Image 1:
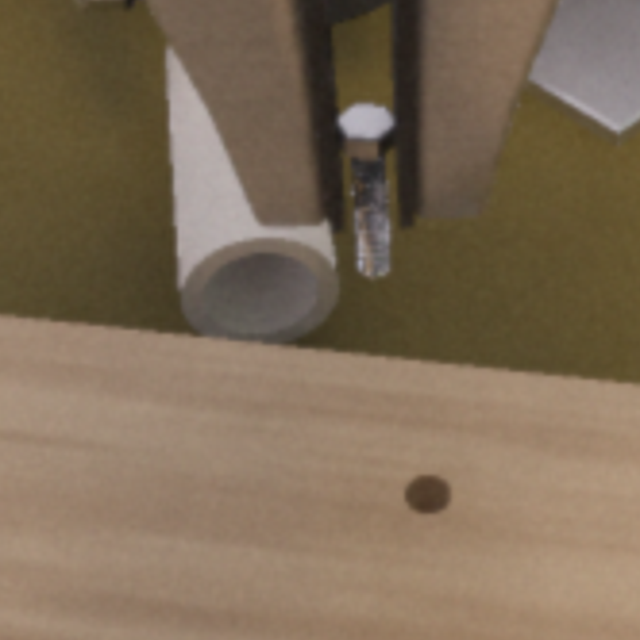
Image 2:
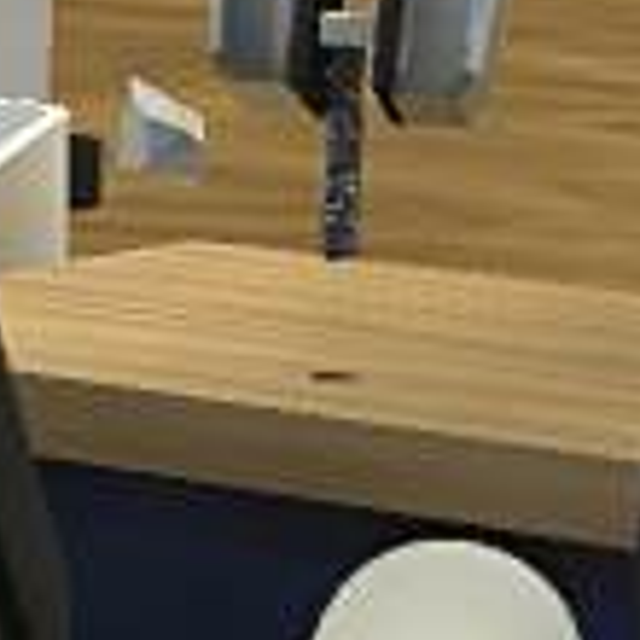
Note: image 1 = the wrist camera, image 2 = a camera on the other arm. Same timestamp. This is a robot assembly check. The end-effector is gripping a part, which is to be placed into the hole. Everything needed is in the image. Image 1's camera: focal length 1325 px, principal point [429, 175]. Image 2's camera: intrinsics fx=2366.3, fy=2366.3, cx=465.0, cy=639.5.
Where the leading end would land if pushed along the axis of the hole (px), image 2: [330, 418]
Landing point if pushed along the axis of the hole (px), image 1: [379, 350]
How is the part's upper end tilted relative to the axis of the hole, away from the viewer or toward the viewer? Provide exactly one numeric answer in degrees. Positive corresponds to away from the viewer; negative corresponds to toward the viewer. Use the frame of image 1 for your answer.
-0.1
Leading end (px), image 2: [338, 259]
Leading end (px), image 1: [374, 266]
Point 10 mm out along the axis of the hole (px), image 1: [426, 424]
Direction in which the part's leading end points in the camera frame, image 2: [-0.07, 0.96, 0.28]
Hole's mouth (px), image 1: [428, 494]
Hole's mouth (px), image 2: [333, 377]
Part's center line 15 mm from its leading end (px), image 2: [349, 48]
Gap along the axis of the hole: 11.8 mm
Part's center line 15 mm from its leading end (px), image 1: [367, 143]
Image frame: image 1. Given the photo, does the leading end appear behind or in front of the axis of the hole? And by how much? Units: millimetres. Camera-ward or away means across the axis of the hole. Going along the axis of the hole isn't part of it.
Behind, 17.0 mm
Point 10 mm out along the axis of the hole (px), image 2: [339, 254]
